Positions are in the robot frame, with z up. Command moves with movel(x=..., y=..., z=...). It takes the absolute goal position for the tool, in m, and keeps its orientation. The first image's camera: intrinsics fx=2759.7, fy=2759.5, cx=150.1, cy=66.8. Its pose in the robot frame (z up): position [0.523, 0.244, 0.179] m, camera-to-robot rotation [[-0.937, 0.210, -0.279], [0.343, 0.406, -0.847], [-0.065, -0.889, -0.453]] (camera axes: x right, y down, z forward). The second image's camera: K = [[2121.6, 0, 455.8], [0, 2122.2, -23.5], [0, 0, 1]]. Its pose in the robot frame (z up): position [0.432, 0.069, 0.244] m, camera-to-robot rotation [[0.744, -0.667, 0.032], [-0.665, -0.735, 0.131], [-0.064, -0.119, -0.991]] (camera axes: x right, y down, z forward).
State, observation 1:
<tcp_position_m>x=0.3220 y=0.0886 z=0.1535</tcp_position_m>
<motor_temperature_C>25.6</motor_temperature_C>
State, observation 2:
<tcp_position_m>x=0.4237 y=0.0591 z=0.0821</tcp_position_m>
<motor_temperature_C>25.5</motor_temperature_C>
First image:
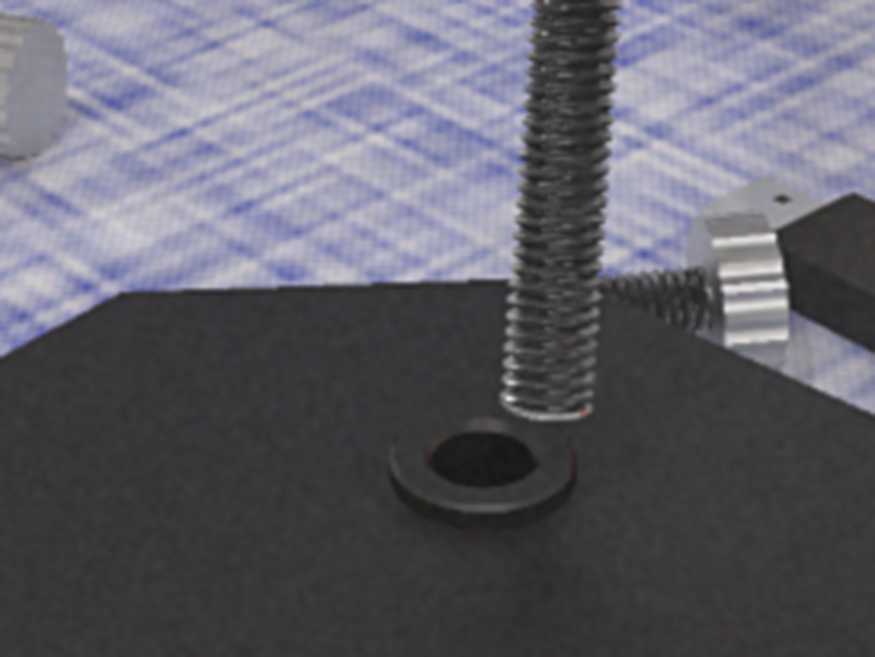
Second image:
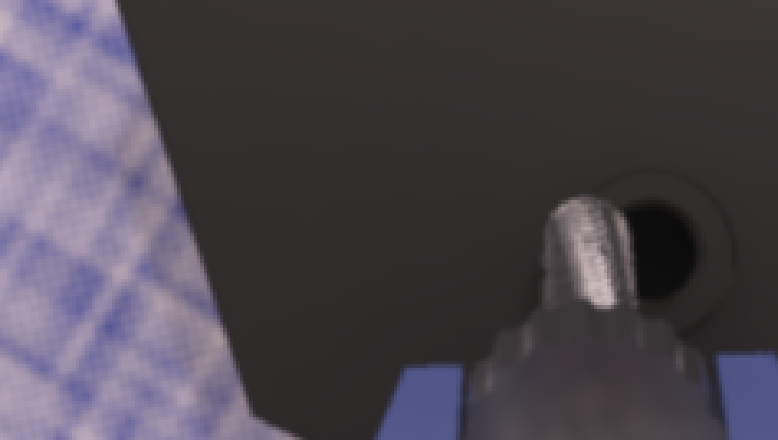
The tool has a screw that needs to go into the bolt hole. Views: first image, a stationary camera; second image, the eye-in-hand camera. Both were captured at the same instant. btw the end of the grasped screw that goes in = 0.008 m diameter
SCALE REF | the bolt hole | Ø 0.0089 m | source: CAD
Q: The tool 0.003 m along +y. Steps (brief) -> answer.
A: Now at x=0.4237 y=0.0591 z=0.0821
Move by x=0.0000 y=0.0030 z=0.0000
x: 0.4237 + 0.0000 = 0.4237
y: 0.0591 + 0.0030 = 0.0621
z: 0.0821 + 0.0000 = 0.0821
So: movel(x=0.4237, y=0.0621, z=0.0821)
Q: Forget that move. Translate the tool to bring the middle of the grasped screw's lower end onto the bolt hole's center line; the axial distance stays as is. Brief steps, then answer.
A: Now at x=0.4237 y=0.0591 z=0.0821
Move by x=0.0034 y=-0.0053 z=0.0000
x: 0.4237 + 0.0034 = 0.4271
y: 0.0591 - 0.0053 = 0.0538
z: 0.0821 + 0.0000 = 0.0821
So: movel(x=0.4271, y=0.0538, z=0.0821)
